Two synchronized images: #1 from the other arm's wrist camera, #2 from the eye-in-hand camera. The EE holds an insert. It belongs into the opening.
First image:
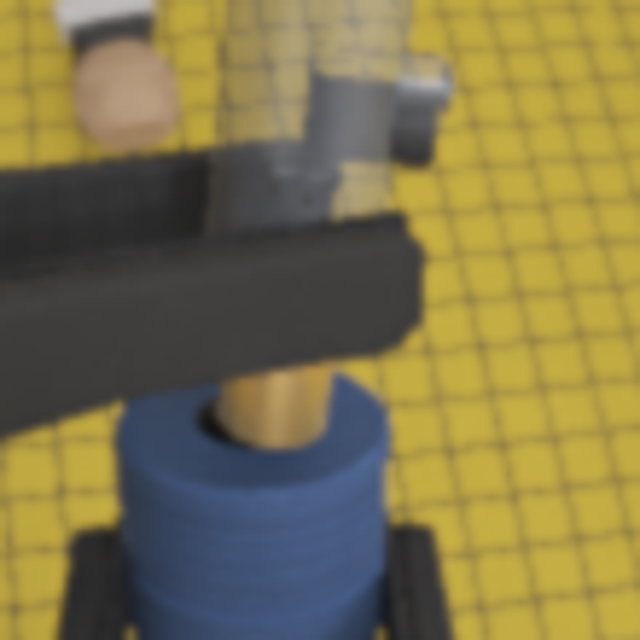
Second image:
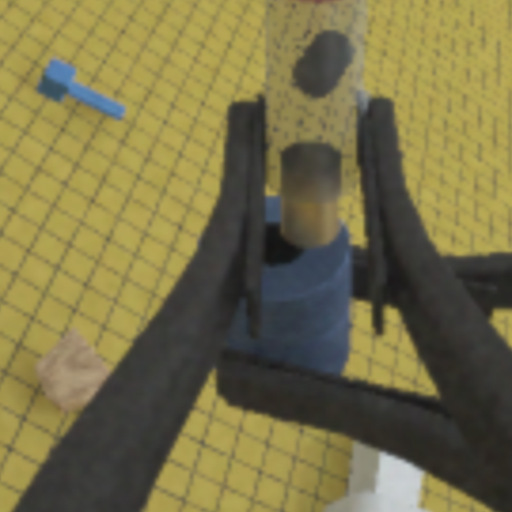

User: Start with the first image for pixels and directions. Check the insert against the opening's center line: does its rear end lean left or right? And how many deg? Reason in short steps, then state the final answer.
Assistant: Tip at (272, 420)
20 mm back along its center line: (302, 157)
If it were straight, that would be at (270, 154)
The difference has a component of 31.5 px right
At about 15.49 px/mm, that's 31.5 / 15.49 = 2.0 mm
Its rear end leans asin(2.0 / 20) = 6° that way, so its tip points left
Answer: Right, 6°

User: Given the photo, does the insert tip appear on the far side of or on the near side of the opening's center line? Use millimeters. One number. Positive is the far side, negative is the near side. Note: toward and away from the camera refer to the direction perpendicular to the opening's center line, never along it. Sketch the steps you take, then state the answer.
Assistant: The first image: tip at (272, 420), opening at (252, 417)
The second image: tip at (309, 230), opening at (273, 243)
Let g be the gap along the axis, d the offset away from the first image's camera, and s the offset to the right in the first image
s ≈ 1.4 mm
In the first image it looks -0.3 mm out along the axis: 0.86 g + 0.51 d = -0.3
In the second image it looks 4.7 mm across the axis (right is positive): -0.92 d + 0.38 s = 4.7
Solving: g = 2.3 mm, d = -4.5 mm
Answer: -4.5
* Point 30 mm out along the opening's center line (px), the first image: (247, 22)
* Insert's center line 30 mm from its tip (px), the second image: (315, 23)
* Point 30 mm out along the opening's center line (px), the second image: (262, 53)
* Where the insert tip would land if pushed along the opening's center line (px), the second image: (309, 243)
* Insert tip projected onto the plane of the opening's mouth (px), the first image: (272, 448)
